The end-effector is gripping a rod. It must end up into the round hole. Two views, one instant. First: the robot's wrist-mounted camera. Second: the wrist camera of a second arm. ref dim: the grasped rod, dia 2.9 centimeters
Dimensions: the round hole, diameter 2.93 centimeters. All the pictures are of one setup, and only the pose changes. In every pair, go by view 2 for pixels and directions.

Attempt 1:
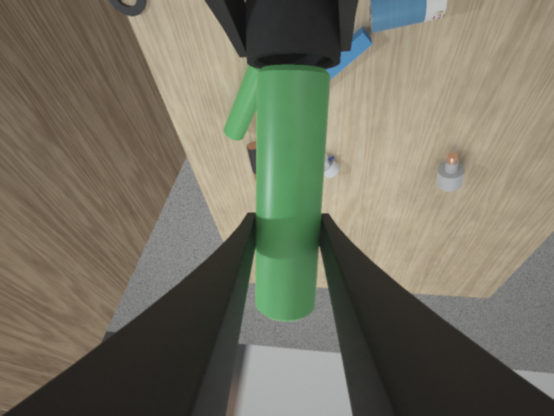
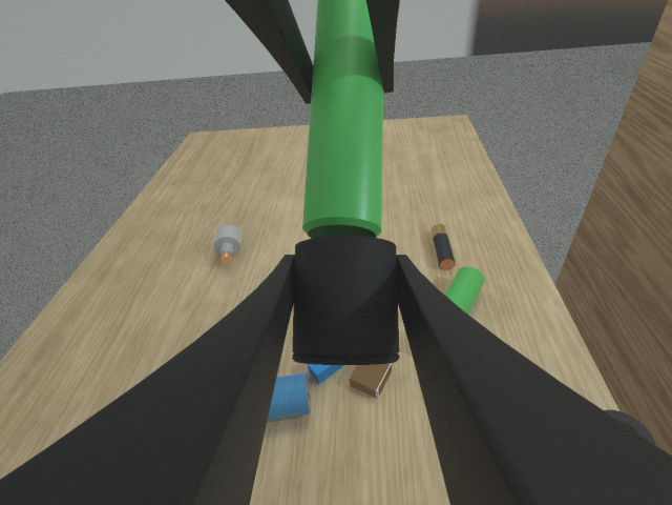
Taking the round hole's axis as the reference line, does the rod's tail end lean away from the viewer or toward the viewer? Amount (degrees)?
away, 3°
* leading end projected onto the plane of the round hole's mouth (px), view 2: [341, 244]
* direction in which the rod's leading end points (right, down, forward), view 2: [-0.04, 0.97, -0.26]

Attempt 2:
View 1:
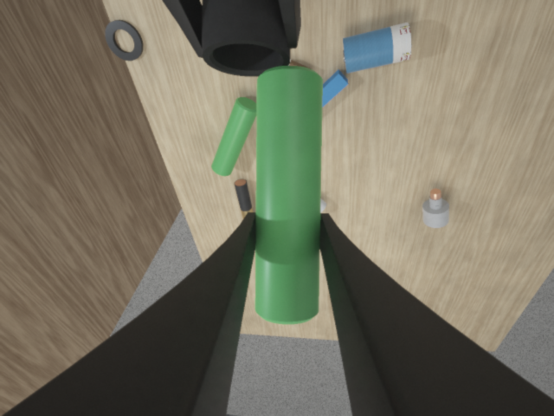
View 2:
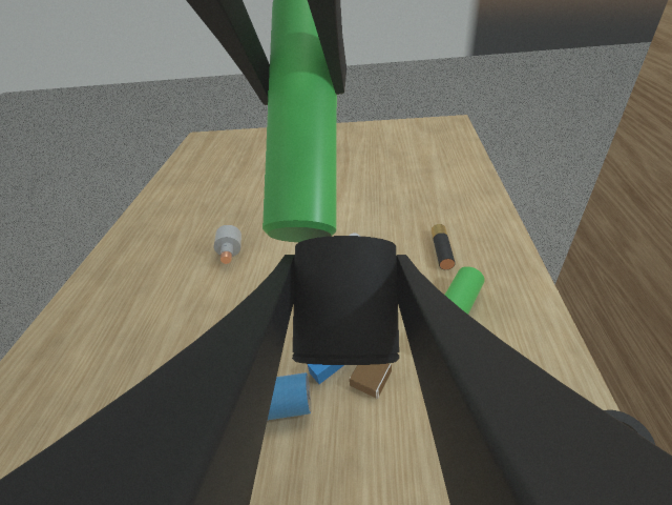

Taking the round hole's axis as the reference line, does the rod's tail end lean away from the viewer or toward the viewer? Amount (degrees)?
0°
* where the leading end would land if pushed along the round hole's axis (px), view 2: [299, 251]
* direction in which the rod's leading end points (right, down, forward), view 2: [0.00, 0.98, -0.21]

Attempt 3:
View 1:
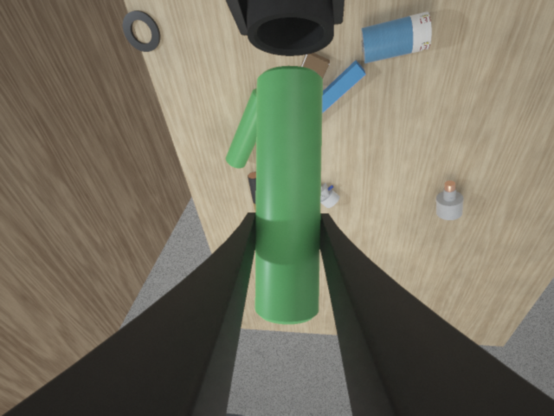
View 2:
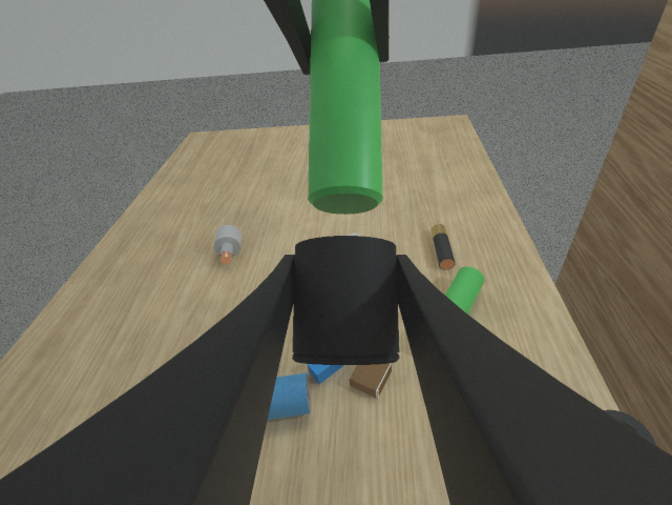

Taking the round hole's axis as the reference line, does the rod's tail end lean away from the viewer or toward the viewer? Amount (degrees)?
0°
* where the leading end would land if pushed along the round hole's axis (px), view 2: [345, 247]
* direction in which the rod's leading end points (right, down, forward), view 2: [0.00, 0.98, -0.21]
